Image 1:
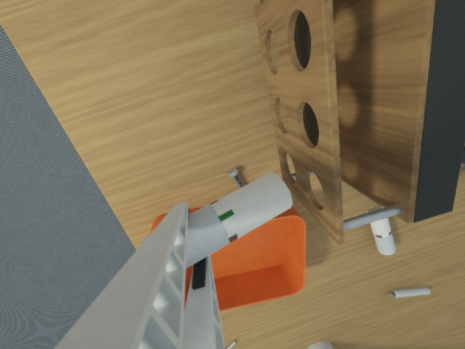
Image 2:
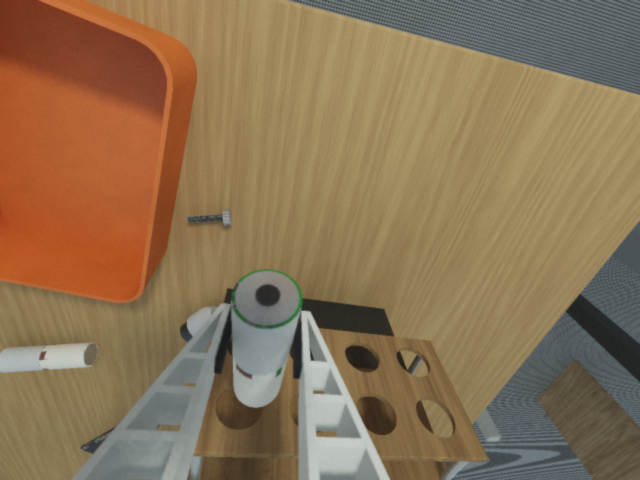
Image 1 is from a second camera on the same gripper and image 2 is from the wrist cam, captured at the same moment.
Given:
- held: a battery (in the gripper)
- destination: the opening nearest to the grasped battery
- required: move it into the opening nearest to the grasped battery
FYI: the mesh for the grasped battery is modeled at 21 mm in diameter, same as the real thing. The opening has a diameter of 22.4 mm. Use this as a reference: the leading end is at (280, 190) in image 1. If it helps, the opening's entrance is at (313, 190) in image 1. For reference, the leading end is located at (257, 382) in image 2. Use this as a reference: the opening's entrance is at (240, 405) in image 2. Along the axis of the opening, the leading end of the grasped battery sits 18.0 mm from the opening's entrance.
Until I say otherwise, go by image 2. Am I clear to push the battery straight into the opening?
No. Tilt the battery's rear end 3.3 degrees right and 15.0 degrees farther from the camera, pivoting on its leading end. Shift the battery 5 mm left and 1 mm closer to the camera. Then guide it straight in.
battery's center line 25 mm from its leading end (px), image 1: (238, 212)
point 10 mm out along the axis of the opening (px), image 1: (296, 195)
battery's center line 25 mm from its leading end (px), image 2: (260, 359)
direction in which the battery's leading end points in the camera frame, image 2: [-0.18, 0.69, 0.70]
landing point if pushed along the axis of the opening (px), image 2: (251, 405)
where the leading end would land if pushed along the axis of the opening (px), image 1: (312, 180)

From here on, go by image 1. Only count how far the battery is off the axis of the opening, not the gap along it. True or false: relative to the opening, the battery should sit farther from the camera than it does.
True

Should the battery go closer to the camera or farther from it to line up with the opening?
Farther
